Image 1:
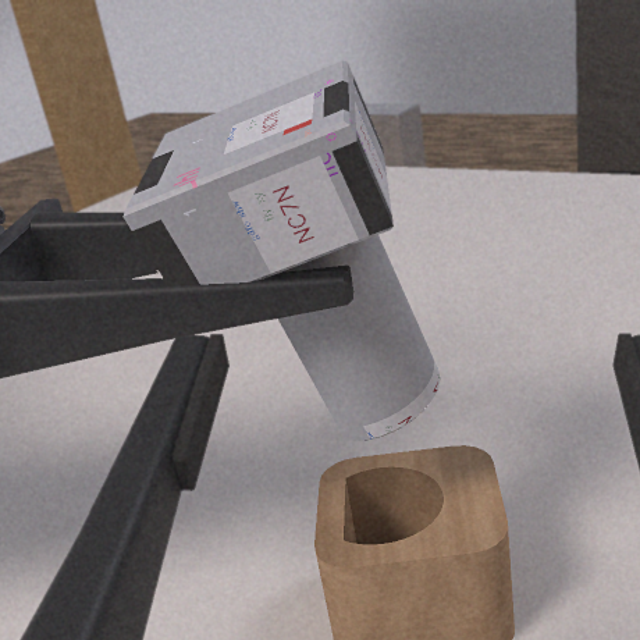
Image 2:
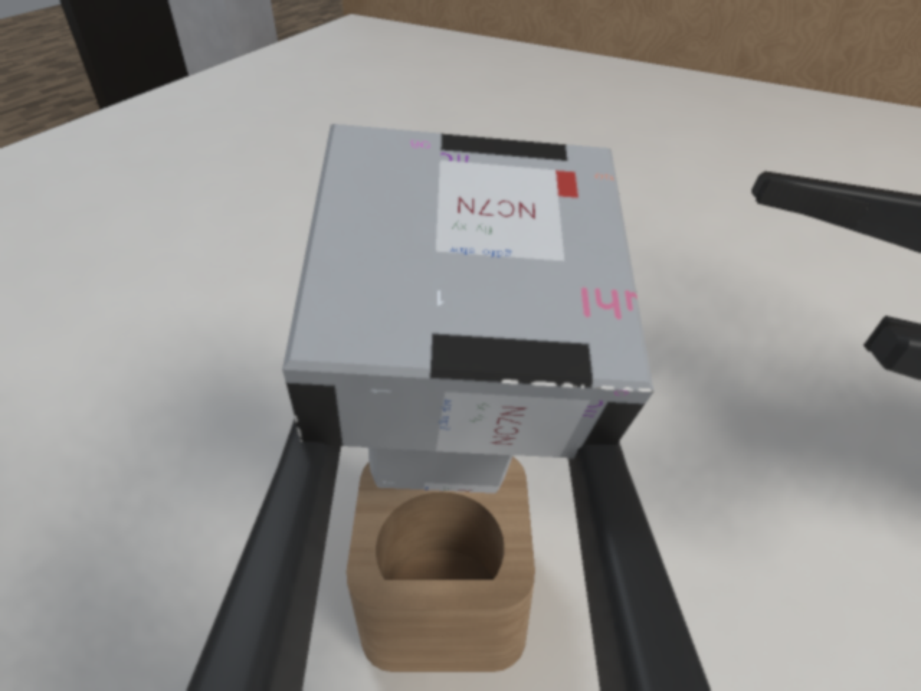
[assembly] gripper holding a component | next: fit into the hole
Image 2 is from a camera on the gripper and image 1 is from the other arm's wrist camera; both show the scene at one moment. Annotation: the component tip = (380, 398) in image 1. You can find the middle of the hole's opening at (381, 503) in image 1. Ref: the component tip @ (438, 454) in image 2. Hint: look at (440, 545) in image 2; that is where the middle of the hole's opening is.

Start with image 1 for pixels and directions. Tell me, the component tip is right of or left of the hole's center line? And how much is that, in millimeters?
4 mm right

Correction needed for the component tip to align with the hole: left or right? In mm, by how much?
4 mm left

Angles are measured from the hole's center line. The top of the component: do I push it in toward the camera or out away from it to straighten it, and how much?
Out away from the camera, 4.9 degrees

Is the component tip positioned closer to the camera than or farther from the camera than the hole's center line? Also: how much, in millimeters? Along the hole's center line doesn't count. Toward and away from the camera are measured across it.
1 mm closer
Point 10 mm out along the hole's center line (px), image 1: (377, 477)
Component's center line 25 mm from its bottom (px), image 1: (346, 330)
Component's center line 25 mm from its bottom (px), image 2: (445, 411)
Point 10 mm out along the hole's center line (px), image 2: (439, 526)
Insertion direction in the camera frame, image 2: [0.00, 0.76, 0.65]
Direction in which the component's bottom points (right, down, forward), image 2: [-0.10, 0.55, 0.83]
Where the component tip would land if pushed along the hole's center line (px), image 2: (441, 532)
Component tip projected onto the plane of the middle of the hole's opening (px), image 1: (395, 502)

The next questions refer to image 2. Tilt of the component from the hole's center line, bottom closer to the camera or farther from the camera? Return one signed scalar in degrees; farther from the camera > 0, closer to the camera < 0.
15.6

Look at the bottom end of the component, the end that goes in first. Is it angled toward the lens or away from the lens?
away
